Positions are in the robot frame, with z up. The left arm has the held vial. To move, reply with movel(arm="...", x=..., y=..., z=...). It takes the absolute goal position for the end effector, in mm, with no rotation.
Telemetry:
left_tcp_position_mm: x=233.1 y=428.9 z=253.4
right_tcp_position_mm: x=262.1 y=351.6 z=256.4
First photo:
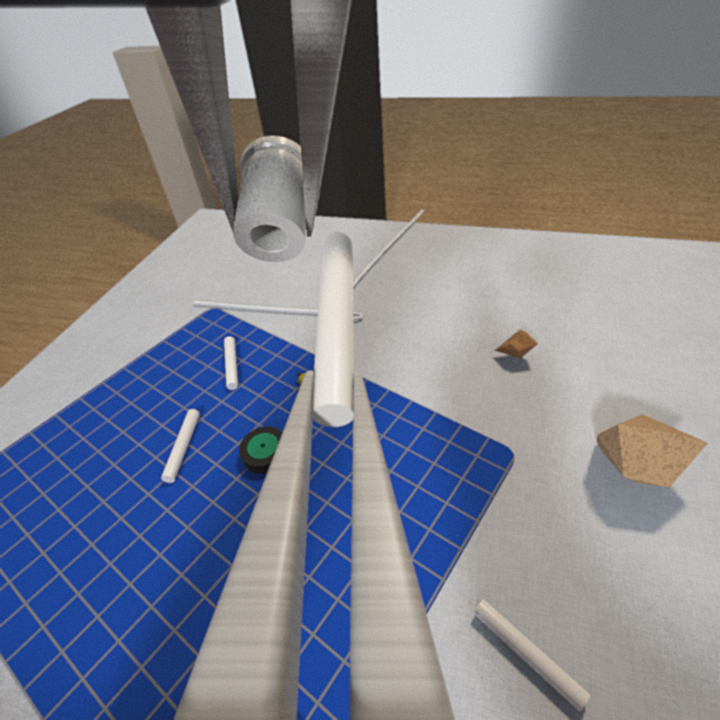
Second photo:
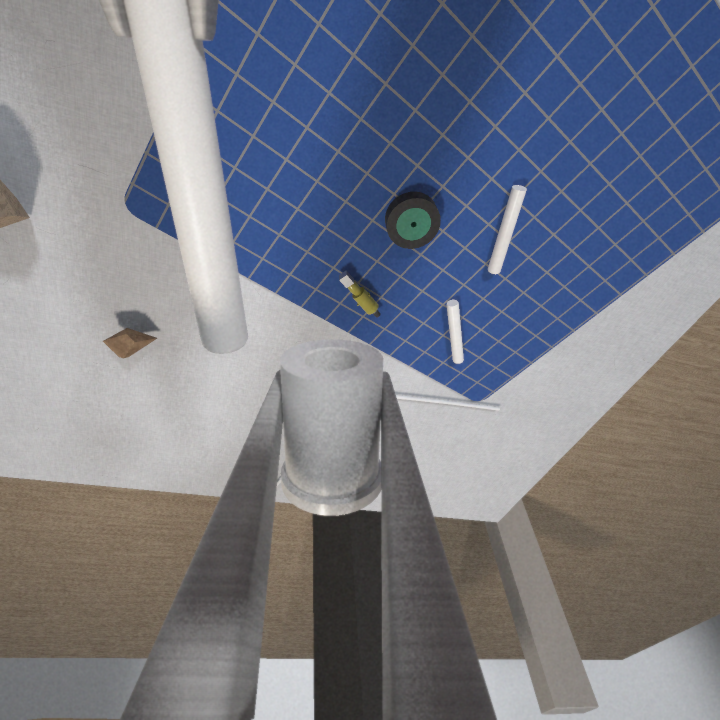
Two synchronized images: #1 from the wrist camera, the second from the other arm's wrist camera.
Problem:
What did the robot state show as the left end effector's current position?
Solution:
x=233.1 y=428.9 z=253.4
